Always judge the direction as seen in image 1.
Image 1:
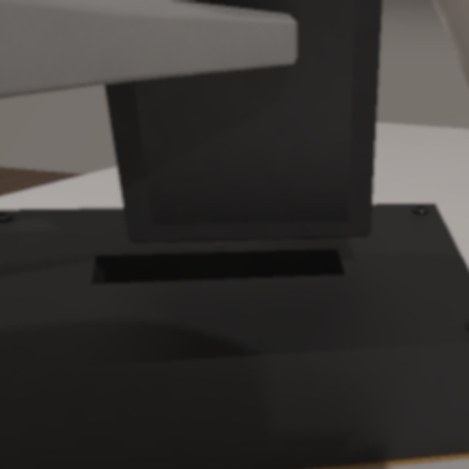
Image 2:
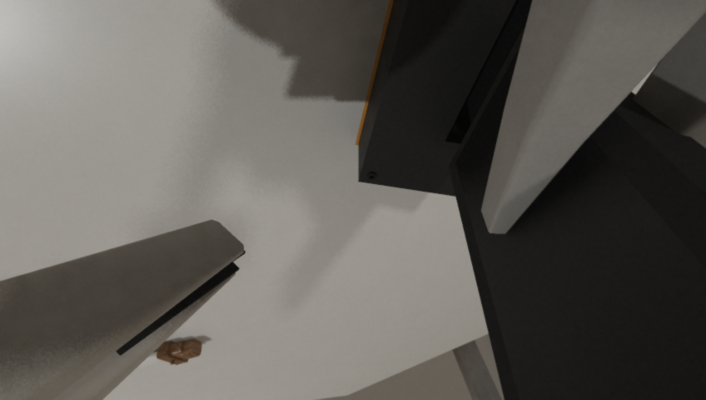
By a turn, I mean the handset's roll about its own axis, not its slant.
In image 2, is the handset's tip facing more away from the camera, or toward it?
Away
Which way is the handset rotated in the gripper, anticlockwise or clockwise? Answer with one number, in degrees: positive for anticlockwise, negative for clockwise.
-8
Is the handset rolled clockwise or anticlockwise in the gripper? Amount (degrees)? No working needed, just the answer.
Clockwise, 8°
